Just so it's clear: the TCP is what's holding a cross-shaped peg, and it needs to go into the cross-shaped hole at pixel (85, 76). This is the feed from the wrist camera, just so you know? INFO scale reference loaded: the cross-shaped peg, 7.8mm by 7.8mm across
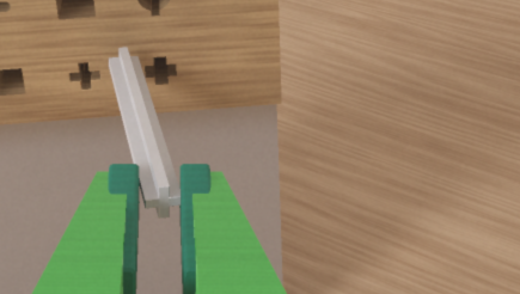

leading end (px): (123, 60)
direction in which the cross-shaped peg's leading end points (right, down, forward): [-0.19, -0.43, 0.88]
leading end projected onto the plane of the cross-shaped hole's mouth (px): (123, 54)
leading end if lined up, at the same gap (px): (84, 82)
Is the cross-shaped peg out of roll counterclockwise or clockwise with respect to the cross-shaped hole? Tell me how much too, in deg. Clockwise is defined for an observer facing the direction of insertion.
clockwise, 5 degrees
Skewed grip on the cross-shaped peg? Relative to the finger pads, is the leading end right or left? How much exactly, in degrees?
left, 9 degrees
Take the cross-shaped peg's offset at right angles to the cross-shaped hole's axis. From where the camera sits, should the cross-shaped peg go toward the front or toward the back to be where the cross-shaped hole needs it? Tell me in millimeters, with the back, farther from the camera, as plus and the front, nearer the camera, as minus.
+8 mm
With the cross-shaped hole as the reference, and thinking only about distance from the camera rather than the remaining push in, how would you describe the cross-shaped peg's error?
Closer to the camera than the target
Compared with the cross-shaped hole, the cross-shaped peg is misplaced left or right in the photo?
Right
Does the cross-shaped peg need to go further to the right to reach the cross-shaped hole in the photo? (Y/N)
N
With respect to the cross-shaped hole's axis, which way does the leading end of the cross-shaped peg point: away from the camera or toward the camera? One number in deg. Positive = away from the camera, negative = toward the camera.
3
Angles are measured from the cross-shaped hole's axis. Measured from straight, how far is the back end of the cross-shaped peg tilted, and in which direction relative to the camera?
3°, toward the camera
